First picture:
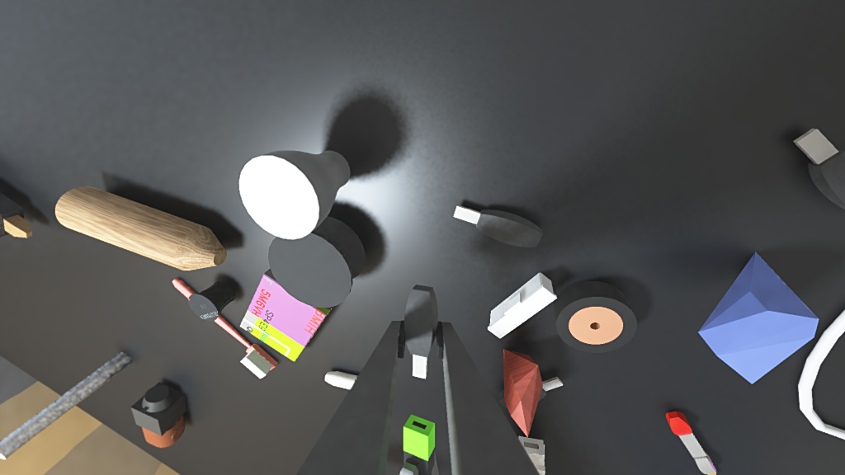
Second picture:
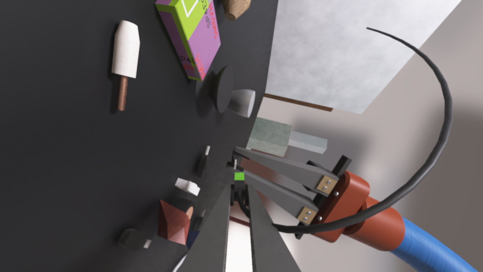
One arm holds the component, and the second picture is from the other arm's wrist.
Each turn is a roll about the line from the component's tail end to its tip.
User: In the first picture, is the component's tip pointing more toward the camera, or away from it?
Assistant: away
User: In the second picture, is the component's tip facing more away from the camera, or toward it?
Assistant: toward
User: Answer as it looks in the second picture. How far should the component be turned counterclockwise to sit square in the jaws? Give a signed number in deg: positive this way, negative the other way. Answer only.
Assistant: -17
